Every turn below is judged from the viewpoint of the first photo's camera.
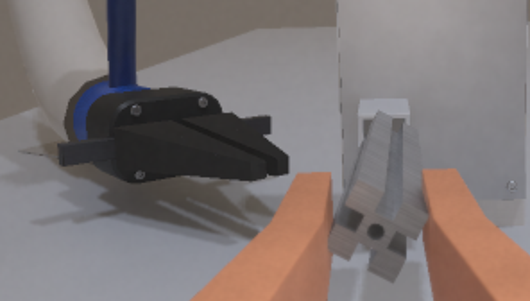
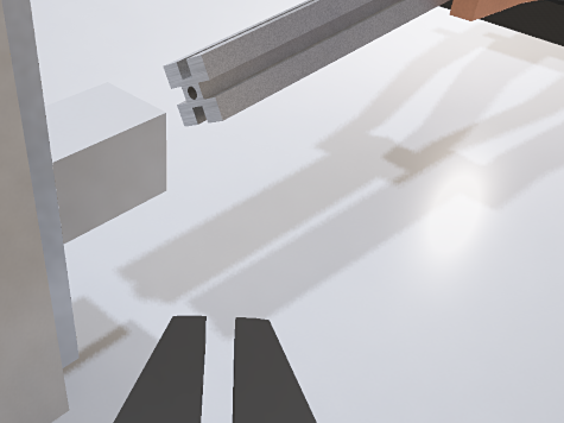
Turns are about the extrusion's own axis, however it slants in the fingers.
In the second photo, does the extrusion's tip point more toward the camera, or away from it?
toward
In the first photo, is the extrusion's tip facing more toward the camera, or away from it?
away
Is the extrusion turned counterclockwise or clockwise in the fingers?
clockwise
